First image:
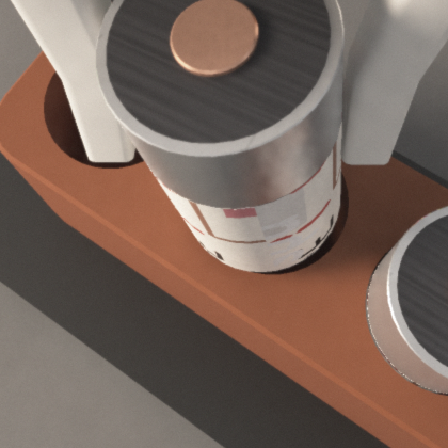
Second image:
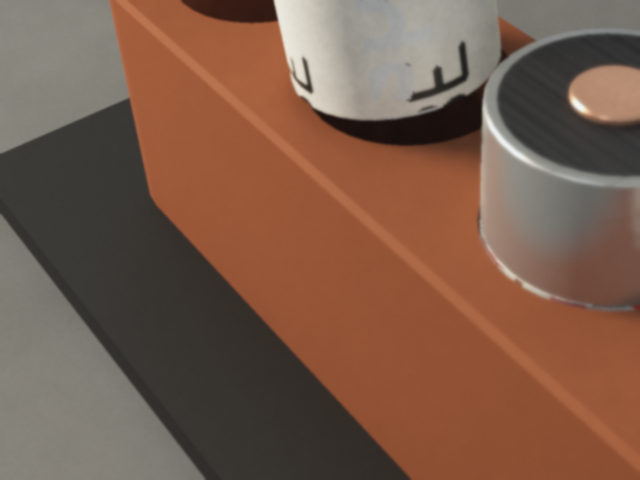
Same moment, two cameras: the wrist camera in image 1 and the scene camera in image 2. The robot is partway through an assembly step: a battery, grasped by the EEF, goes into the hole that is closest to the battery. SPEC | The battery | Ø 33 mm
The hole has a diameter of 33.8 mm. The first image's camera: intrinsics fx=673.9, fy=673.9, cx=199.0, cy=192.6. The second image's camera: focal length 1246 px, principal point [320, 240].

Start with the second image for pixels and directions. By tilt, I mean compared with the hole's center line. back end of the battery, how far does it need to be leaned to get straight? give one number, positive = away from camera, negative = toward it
-4°
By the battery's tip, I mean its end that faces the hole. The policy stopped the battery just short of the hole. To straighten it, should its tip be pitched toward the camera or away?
Its tip should be pitched away from the camera.
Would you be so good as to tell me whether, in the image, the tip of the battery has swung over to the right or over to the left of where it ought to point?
It has swung 6° over to the right.
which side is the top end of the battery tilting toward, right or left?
left
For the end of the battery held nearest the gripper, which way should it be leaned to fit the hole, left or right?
right
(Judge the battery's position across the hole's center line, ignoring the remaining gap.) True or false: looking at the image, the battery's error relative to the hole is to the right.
False
